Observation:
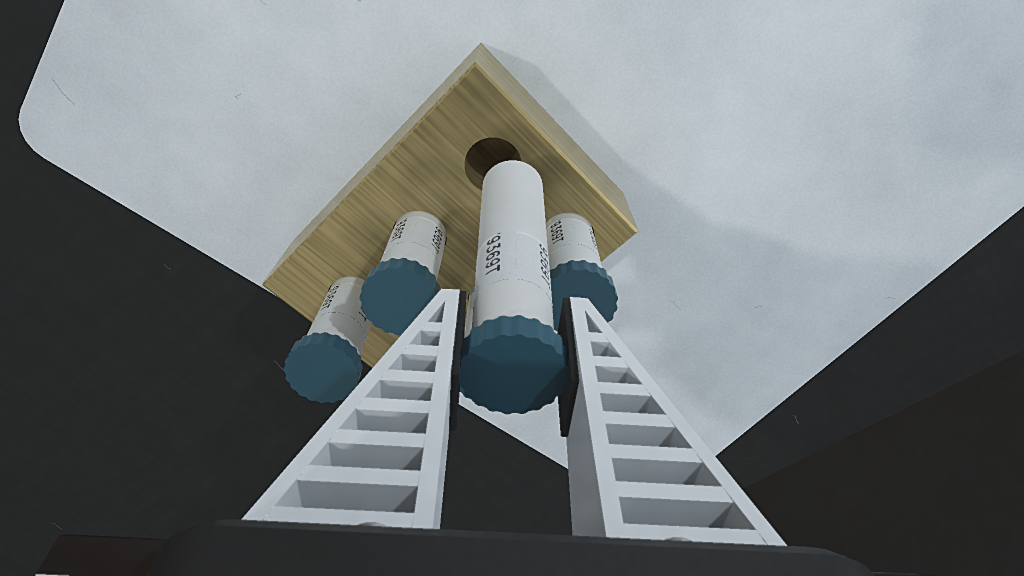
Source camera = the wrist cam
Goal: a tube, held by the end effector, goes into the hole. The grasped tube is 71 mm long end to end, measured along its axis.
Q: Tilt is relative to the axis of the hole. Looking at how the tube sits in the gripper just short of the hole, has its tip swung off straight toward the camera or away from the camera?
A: Its tip has swung 8° toward the camera.
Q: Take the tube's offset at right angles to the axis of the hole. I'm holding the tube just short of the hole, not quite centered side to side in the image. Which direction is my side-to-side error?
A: Rightward.
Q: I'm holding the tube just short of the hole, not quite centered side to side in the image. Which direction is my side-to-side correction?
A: Leftward.
